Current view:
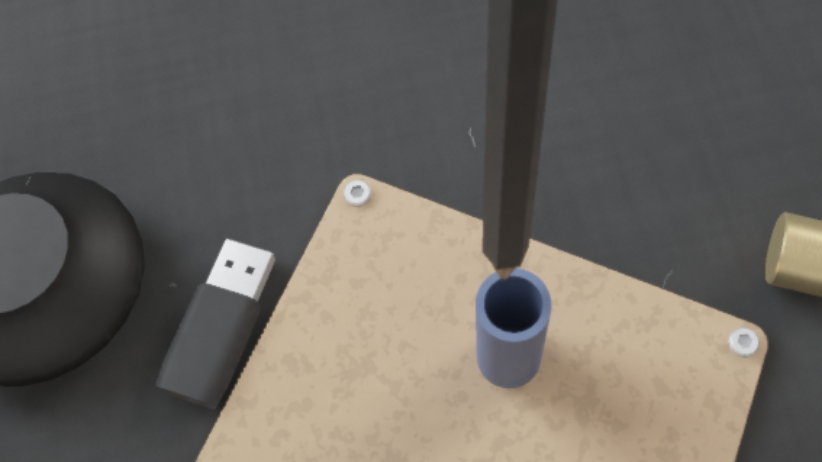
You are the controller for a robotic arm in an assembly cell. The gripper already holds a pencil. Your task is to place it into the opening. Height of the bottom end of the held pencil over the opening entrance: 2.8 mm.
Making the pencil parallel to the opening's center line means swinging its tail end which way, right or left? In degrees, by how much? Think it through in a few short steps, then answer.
Bottom at (503, 279)
50 mm back along its center line: (513, 141)
If it were straight, that would be at (509, 169)
The difference has a component of 2.0 px right
At about 6.71 px/mm, that's 2.0 / 6.71 = 0.3 mm
Its tail end leans asin(0.3 / 50) = 0° that way
Answer: 0 degrees

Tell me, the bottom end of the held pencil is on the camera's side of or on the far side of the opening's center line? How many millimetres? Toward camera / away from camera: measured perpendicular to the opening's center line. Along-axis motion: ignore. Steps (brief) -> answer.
Bottom at (503, 279), opening at (513, 304)
Gap along the axis ≈ 2.8 mm
Pushed straight in, it lands at (503, 284)
Its miss has a component of 19.1 px away from the camera
Scale that way ≈ 4.94 px/mm
Offset = 19.1 / 4.94 = 3.9 mm
Answer: Far side, 3.9 mm

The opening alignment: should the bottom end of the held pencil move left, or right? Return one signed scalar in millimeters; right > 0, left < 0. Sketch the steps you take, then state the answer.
Bottom at (503, 279), opening at (513, 304)
Gap along the axis ≈ 2.8 mm
Pushed straight in, it lands at (503, 284)
Its miss has a component of 11.6 px left
Scale that way ≈ 5.15 px/mm
Offset = 11.6 / 5.15 = 2.3 mm
Answer: 2.3

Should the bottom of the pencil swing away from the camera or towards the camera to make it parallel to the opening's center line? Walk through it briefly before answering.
Bottom at (503, 279)
50 mm back along its center line: (513, 141)
If it were straight, that would be at (509, 169)
The difference has a component of 29.0 px away from the camera
At about 6.02 px/mm, that's 29.0 / 6.02 = 4.8 mm
Its tail end leans asin(4.8 / 50) = 6° that way, so its bottom points towards the camera
Answer: Away

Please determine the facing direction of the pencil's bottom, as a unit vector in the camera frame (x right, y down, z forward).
[-0.01, 0.53, 0.85]
